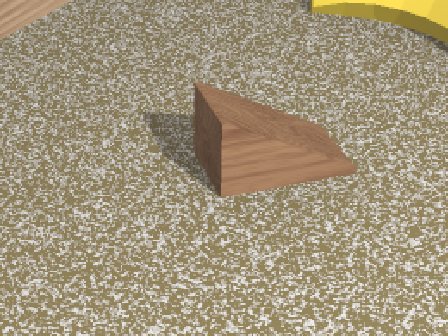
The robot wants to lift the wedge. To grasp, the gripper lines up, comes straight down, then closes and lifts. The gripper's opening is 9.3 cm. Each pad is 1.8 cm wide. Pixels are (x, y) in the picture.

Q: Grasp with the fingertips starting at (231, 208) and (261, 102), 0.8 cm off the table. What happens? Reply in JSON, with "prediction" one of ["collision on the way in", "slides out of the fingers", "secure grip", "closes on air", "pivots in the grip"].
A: {"prediction": "secure grip"}
